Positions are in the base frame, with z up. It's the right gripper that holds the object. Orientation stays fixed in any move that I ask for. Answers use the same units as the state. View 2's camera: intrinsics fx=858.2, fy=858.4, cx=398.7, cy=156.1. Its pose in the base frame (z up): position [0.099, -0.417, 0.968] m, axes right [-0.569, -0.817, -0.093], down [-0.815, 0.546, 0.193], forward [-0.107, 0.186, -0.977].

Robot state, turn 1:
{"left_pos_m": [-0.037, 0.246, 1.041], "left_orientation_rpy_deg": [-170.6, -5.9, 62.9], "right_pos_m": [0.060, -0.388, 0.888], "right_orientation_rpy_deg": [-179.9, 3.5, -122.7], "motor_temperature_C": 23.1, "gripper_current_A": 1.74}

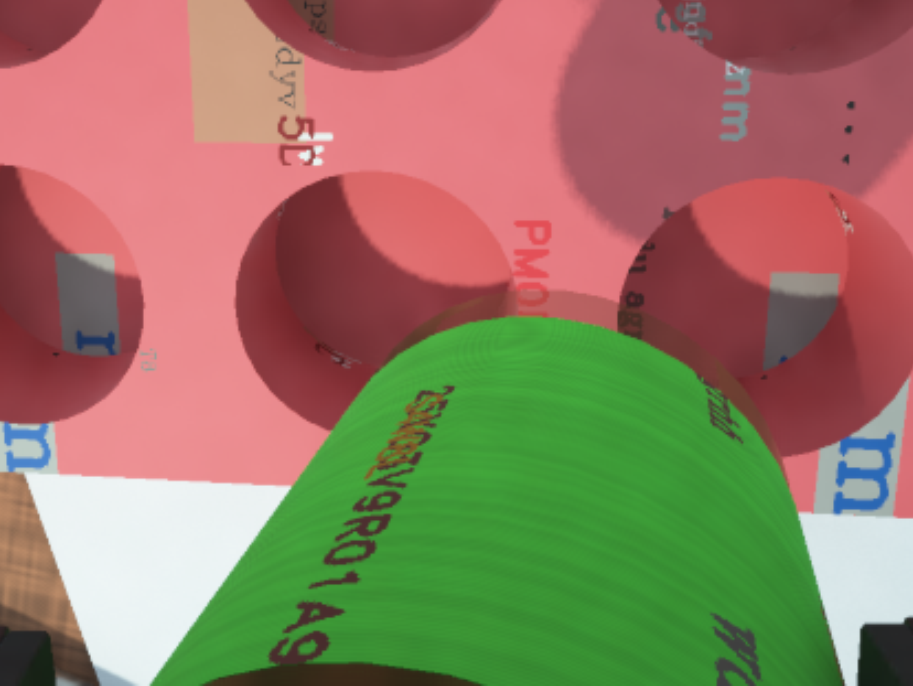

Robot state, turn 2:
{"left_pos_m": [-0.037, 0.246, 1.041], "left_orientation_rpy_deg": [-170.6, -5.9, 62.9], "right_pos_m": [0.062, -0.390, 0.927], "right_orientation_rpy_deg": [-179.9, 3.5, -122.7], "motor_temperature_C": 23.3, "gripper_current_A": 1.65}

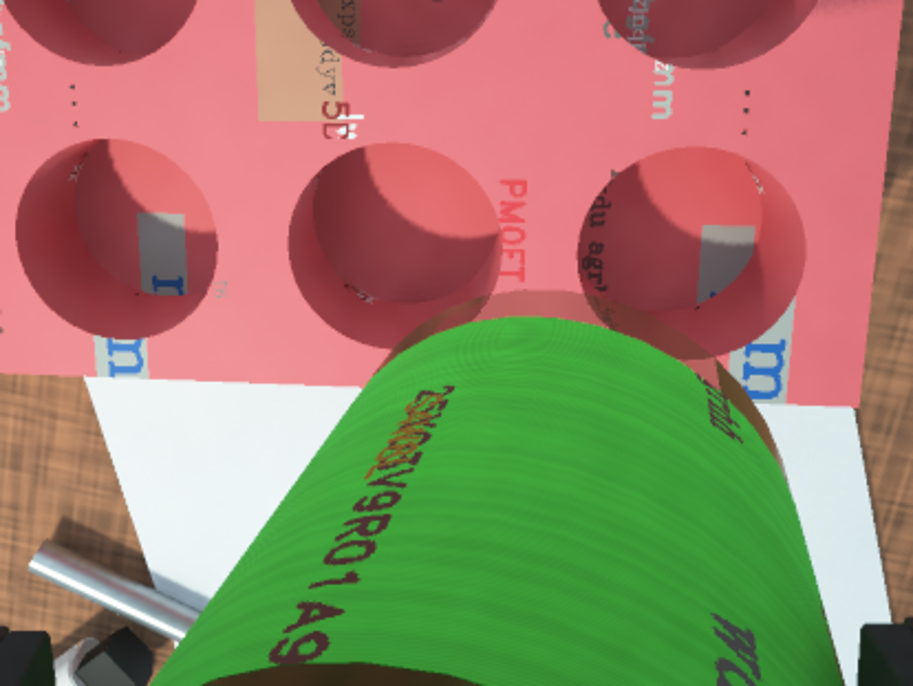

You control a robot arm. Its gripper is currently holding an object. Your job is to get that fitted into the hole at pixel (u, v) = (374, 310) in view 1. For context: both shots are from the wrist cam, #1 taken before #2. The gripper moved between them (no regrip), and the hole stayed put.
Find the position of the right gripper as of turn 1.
[0.060, -0.388, 0.888]
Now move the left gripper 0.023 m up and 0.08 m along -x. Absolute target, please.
[-0.117, 0.246, 1.064]
